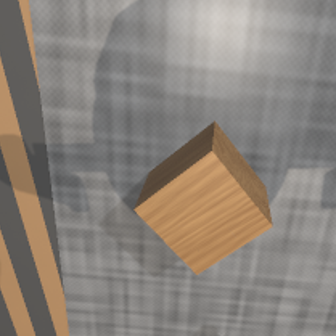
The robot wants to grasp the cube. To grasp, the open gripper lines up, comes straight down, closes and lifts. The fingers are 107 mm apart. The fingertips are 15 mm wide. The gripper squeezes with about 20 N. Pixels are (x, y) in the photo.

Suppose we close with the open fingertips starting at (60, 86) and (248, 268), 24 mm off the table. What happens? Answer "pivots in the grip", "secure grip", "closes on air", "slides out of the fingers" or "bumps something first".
secure grip
